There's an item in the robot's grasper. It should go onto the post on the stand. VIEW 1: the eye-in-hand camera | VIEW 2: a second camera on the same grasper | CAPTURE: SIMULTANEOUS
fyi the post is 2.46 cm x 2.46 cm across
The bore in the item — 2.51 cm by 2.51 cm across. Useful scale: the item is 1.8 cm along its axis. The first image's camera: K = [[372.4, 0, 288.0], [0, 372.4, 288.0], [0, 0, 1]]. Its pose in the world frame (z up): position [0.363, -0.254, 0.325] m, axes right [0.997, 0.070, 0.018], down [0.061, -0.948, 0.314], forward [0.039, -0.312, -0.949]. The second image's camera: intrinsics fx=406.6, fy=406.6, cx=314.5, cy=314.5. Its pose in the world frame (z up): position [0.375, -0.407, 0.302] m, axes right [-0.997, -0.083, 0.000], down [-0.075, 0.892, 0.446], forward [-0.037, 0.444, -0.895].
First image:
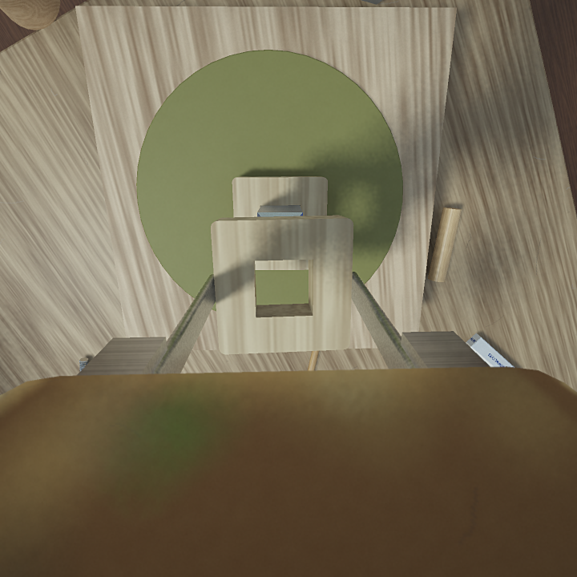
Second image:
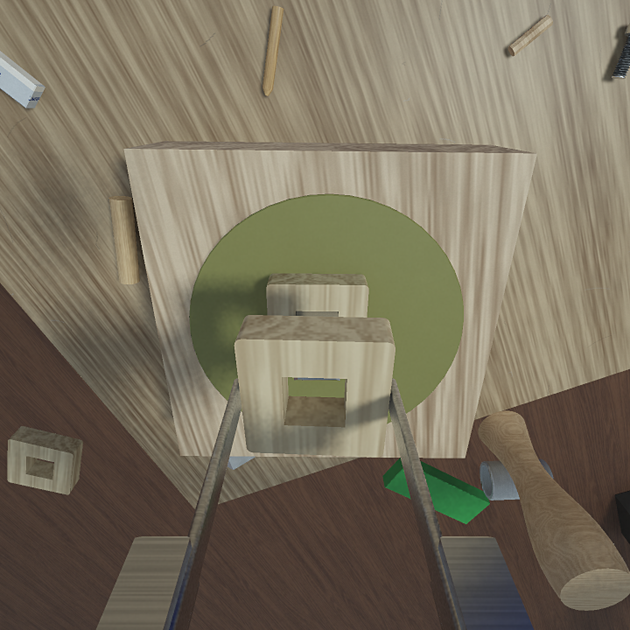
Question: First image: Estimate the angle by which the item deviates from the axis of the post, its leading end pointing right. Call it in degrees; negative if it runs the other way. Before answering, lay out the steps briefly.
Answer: Leading end at (282, 279)
10 mm back along its center line: (283, 284)
If it were straight, that would be at (282, 285)
The difference has a component of 1.0 px right
At about 2.22 px/mm, that's 1.0 / 2.22 = 0.5 mm
Its rear end leans asin(0.5 / 10) = 3° that way, so its leading end points left
Final answer: -3

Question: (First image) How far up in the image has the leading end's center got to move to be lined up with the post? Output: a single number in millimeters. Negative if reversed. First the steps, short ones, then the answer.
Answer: Leading end at (282, 279), post at (280, 235)
Gap along the axis ≈ 31.9 mm
Pushed straight on, it lands at (281, 262)
Its miss has a component of 26.9 px down in the image
Scale that way ≈ 1.78 px/mm
Offset = 26.9 / 1.78 = 15.1 mm
Final answer: +15.1

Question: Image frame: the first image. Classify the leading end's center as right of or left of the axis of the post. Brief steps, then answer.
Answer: Leading end at (282, 279), post at (280, 235)
Gap along the axis ≈ 31.9 mm
Pushed straight on, it lands at (281, 262)
Its miss has a component of 1.5 px right
Scale that way ≈ 1.82 px/mm
Offset = 1.5 / 1.82 = 0.8 mm
Final answer: right

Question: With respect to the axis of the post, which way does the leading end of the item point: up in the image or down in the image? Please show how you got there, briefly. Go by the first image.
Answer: Leading end at (282, 279)
10 mm back along its center line: (283, 284)
If it were straight, that would be at (282, 285)
The difference has a component of 1.2 px up in the image
At about 2.11 px/mm, that's 1.2 / 2.11 = 0.6 mm
Its rear end leans asin(0.6 / 10) = 3° that way, so its leading end points down in the image
Final answer: down

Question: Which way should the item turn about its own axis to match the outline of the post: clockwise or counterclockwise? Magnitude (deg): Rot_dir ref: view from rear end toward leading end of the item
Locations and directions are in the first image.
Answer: 1° clockwise

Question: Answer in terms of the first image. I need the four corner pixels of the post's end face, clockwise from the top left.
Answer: (260, 216), (299, 216), (299, 254), (261, 254)

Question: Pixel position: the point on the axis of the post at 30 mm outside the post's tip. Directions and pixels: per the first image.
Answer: (280, 247)

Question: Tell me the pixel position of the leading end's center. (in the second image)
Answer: (316, 374)

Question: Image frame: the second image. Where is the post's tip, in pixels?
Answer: (317, 363)

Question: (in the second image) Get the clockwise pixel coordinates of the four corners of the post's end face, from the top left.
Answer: (297, 346), (337, 346), (336, 379), (297, 379)

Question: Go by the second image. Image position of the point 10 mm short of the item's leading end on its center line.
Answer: (315, 389)

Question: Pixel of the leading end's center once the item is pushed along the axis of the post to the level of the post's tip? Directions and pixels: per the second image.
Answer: (316, 338)

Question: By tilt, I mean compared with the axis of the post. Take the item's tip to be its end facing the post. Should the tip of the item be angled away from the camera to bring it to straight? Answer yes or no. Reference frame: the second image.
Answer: yes
